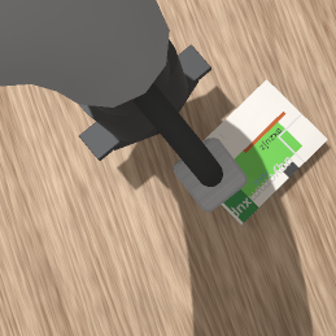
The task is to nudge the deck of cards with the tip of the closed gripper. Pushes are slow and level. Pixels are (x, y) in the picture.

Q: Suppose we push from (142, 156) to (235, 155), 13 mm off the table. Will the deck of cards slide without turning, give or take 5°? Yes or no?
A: No
